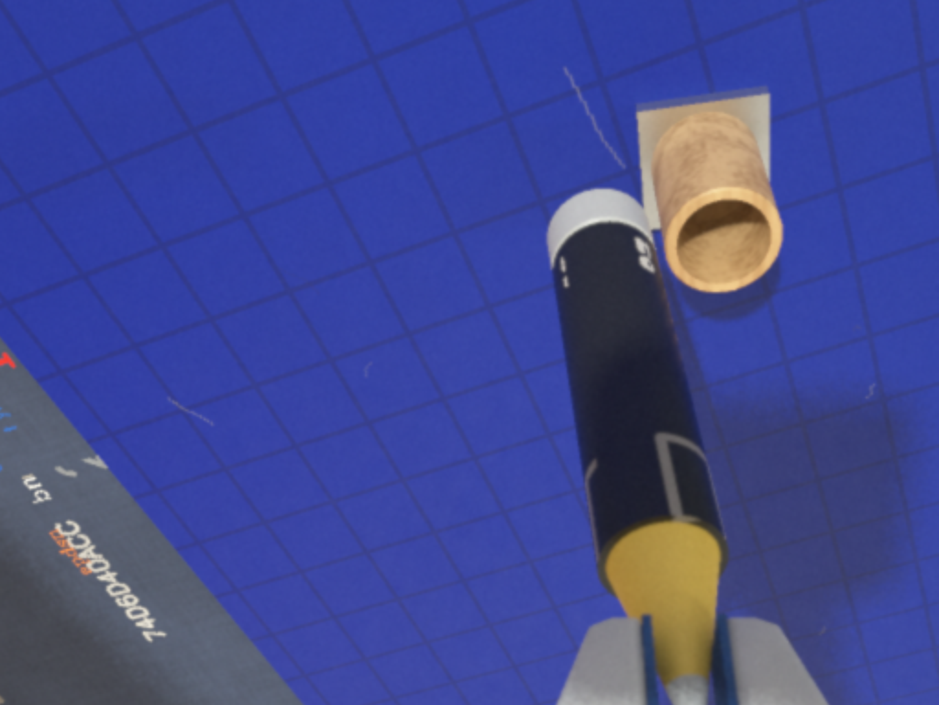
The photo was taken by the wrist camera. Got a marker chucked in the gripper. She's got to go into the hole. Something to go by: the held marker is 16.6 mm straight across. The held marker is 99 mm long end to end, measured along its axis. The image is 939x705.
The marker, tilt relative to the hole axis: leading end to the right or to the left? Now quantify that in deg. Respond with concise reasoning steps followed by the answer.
Leading end at [597, 232]
50 mm back along its center line: [638, 438]
If it were straight, that would be at [620, 430]
The difference has a component of 15.5 px to the right
At about 7.39 px/mm, that's 15.5 / 7.39 = 2.1 mm
Its tail end leans asin(2.1 / 50) = 2° that way, so its leading end points to the left
Answer: 2 degrees left
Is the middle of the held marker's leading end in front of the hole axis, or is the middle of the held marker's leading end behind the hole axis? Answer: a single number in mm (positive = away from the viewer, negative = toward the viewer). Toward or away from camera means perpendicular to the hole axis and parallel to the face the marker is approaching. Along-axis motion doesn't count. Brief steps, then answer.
Leading end at [597, 232], hole at [723, 242]
Gap along the axis ≈ 18.3 mm
Pushed straight in, it lands at [591, 175]
Its miss has a component of 95.4 px toward the viewer
Scale that way ≈ 5.14 px/mm
Offset = 95.4 / 5.14 = 18.6 mm
Answer: -18.6
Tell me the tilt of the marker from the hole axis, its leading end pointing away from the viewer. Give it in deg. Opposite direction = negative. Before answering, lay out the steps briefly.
Leading end at [597, 232]
50 mm back along its center line: [638, 438]
If it were straight, that would be at [620, 430]
The difference has a component of 11.9 px away from the viewer
At about 5.73 px/mm, that's 11.9 / 5.73 = 2.1 mm
Its tail end leans asin(2.1 / 50) = 2° that way, so its leading end points toward the viewer
Answer: -2
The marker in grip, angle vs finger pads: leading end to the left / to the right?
Left
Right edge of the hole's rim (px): [771, 232]
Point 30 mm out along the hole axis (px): [747, 341]
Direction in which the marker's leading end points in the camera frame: [-0.08, -0.76, 0.64]
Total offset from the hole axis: 27.7 mm
